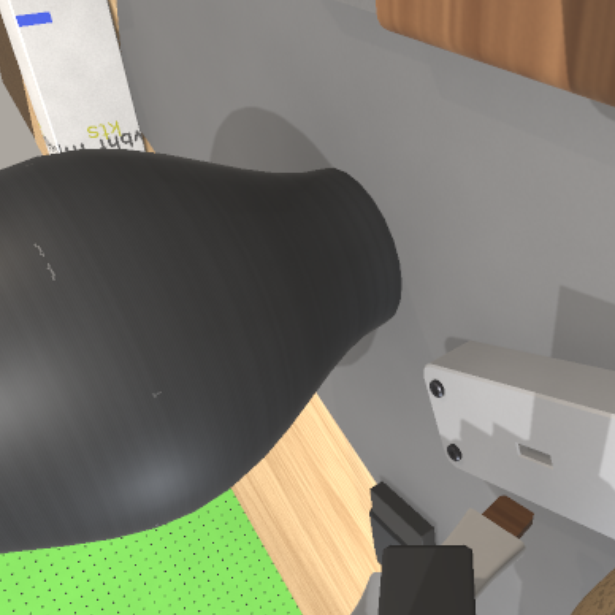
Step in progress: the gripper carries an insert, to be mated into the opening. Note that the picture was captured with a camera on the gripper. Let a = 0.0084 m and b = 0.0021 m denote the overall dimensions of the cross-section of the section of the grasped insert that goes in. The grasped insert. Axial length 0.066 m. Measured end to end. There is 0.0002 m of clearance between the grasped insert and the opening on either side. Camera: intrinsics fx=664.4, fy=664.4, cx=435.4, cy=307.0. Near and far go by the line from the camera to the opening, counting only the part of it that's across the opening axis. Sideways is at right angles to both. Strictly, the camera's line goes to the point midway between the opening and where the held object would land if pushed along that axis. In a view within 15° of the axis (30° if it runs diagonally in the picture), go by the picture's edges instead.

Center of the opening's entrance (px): (533, 455)
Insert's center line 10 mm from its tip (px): (490, 536)
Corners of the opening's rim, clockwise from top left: (516, 444), (549, 456), (551, 467), (519, 455)
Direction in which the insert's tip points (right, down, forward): [0.64, -0.39, 0.66]
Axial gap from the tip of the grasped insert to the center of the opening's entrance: 0.0031 m
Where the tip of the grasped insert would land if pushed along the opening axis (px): (529, 498)

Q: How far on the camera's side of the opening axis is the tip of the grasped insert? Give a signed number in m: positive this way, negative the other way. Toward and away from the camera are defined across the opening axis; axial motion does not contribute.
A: -0.0114

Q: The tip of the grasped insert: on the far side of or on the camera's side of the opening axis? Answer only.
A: Far side

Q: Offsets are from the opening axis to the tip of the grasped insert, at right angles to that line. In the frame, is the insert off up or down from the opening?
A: down

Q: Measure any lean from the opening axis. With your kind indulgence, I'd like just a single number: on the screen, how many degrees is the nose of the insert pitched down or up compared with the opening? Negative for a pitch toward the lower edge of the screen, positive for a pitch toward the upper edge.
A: +7°

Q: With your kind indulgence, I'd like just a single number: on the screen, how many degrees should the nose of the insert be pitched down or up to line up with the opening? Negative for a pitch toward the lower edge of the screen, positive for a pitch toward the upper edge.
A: -7°

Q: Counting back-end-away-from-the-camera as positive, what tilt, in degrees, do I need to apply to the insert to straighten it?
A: 7 degrees

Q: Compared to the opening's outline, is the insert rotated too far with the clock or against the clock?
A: with

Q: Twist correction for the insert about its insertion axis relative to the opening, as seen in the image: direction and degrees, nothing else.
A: counterclockwise 22°
